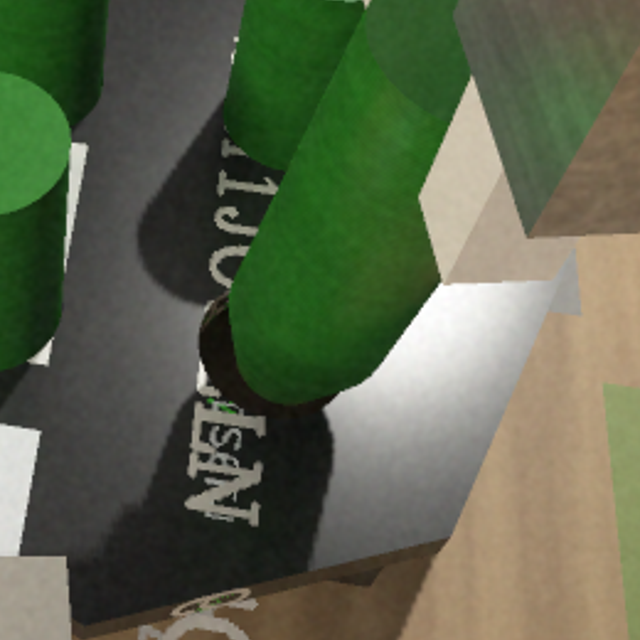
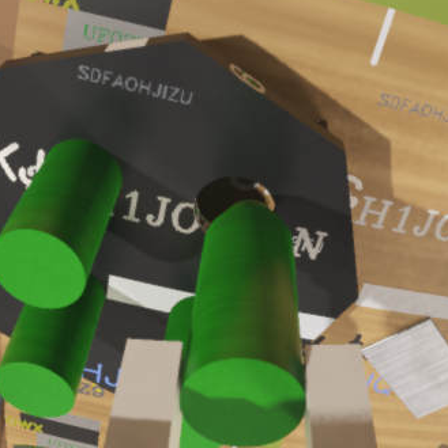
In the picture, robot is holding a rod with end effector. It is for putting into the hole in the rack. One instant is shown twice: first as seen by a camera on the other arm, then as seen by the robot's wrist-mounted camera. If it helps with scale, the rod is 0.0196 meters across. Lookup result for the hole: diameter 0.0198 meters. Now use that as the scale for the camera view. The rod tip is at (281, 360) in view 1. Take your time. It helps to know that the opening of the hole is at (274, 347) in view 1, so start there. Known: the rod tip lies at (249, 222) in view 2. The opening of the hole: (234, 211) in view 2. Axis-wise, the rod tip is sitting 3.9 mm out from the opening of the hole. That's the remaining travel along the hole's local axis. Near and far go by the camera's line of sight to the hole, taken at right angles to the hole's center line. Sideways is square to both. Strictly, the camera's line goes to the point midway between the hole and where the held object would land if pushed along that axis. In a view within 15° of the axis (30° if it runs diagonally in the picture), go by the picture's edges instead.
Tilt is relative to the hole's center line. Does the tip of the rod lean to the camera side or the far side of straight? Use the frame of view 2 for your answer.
It leans to the far side, by 7°.
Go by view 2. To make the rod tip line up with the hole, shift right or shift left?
Left
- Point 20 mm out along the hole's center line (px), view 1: (300, 269)
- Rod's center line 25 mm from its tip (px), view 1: (343, 258)
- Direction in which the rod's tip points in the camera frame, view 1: [-0.15, 0.62, 0.77]
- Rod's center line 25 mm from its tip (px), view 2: (247, 278)
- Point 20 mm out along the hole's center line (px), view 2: (230, 262)
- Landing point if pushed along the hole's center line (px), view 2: (250, 213)
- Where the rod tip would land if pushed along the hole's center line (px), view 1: (277, 374)
